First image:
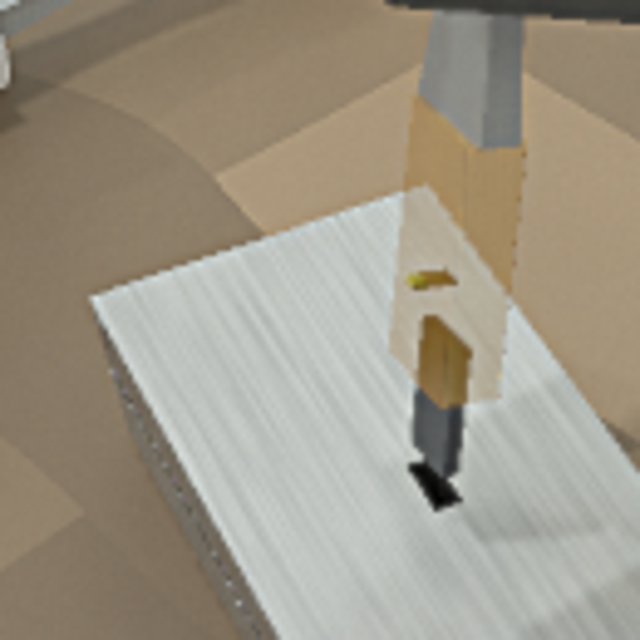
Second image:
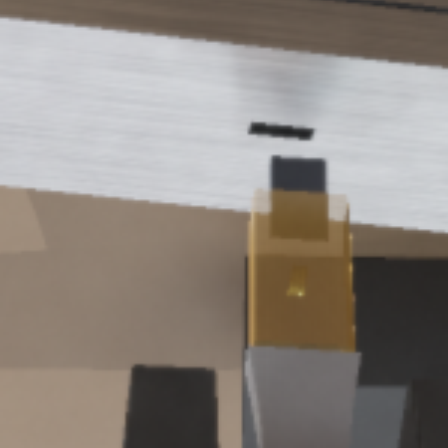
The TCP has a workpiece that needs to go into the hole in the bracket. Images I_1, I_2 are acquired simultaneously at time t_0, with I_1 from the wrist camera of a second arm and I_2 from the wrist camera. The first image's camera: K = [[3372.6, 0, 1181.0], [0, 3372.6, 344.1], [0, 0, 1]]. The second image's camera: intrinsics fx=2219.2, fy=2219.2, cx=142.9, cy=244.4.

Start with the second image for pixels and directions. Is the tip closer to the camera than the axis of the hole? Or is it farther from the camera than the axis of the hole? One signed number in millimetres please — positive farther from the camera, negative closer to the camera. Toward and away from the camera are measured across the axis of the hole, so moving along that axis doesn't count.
0.3
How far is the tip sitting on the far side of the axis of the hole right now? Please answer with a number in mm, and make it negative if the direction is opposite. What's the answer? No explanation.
0.3
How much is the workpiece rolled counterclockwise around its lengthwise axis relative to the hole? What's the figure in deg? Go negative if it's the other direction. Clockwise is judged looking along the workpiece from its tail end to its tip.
6
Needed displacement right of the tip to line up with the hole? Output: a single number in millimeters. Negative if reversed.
-1.4
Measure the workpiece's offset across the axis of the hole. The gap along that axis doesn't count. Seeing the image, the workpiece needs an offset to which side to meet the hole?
The left
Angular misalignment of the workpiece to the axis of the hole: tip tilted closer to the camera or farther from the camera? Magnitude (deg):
17° farther
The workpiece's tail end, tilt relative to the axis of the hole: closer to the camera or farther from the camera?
Closer
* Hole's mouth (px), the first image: (434, 483)
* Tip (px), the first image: (434, 459)
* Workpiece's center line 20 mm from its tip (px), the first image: (463, 174)
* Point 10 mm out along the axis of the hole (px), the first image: (405, 360)
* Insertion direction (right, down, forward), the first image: [0.04, 0.79, 0.61]
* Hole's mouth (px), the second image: (281, 131)
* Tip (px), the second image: (297, 162)
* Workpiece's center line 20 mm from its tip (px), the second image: (301, 328)
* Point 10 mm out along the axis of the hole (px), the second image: (281, 232)
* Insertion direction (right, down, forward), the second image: [0.03, -0.86, 0.51]
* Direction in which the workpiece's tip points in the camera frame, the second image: [0.04, -0.67, 0.74]
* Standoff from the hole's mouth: 2.9 mm
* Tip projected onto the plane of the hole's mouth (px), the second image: (297, 132)
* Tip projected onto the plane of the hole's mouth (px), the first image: (442, 495)
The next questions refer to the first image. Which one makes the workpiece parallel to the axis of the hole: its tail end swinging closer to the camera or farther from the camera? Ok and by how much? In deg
7° closer
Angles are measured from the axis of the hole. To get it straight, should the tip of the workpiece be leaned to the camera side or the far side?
Lean it 7° to the far side.
